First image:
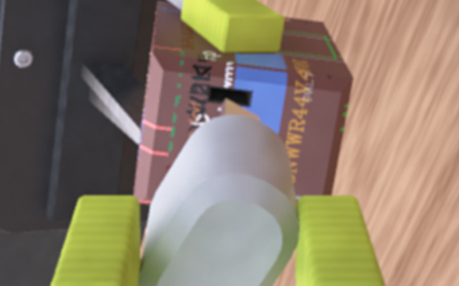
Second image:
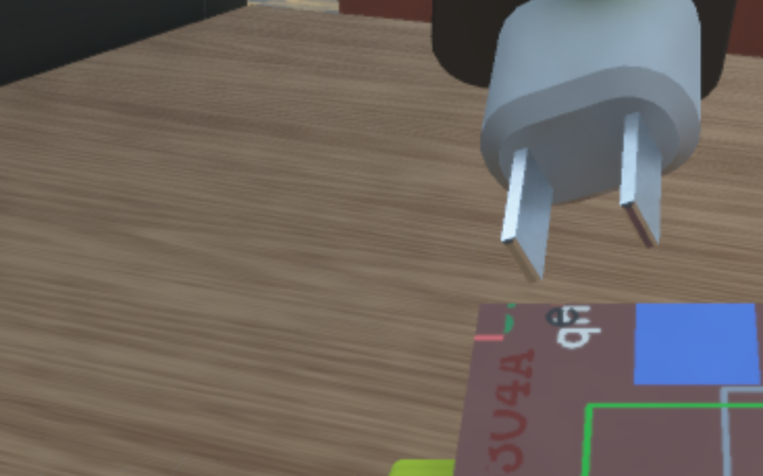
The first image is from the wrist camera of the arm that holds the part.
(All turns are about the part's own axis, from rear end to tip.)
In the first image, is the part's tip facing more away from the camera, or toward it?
away
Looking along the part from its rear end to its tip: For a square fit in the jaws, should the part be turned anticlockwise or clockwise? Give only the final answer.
anticlockwise
